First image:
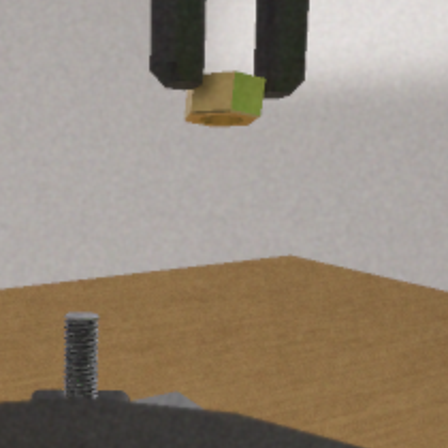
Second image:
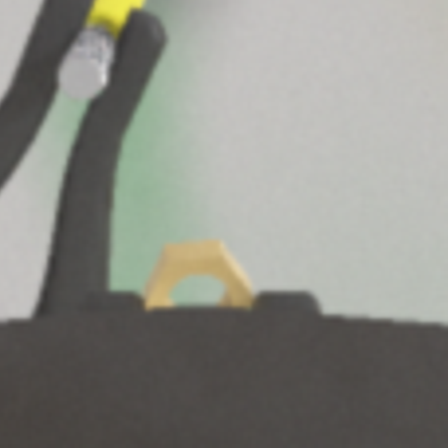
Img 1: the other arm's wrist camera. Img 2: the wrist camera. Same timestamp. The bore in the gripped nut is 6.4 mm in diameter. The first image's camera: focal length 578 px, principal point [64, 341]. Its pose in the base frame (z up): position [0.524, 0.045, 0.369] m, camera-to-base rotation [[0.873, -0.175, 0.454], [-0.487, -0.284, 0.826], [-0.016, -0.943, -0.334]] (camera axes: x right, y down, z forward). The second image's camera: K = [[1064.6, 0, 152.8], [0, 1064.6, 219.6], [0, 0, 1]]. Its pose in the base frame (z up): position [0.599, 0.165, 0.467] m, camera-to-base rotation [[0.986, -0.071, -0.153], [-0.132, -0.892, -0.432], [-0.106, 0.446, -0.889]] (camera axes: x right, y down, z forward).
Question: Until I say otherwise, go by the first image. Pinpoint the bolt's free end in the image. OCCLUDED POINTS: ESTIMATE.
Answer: [81, 314]
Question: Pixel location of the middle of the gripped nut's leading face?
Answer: [221, 120]
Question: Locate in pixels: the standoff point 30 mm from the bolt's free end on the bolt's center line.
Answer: [85, 124]
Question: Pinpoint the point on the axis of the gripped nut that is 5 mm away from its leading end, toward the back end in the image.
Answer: [224, 82]
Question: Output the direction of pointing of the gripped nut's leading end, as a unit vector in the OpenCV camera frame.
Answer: [-0.06, 0.98, 0.18]
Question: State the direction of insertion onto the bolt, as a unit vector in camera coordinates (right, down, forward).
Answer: [-0.01, 0.98, 0.22]
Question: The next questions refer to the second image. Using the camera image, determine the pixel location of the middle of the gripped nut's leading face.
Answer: [195, 283]
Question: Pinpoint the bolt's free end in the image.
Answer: [80, 78]
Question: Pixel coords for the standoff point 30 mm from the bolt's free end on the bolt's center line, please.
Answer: [50, 149]
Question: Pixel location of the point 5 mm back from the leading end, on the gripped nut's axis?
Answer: [199, 303]
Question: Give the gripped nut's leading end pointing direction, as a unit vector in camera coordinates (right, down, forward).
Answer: [-0.03, -0.34, 0.94]
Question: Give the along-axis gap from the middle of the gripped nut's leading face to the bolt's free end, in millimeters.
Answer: 30
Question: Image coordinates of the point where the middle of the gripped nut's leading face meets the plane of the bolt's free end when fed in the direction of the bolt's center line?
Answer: [195, 189]
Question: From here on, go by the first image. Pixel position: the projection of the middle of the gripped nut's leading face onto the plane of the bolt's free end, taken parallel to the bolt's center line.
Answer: [207, 325]
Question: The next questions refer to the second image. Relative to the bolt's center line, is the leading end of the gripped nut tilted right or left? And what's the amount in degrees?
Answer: 4 degrees left
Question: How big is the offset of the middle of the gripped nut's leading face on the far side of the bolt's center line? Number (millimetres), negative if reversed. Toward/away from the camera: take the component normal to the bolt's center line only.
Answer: 12
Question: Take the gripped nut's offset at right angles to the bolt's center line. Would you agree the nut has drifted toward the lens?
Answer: No
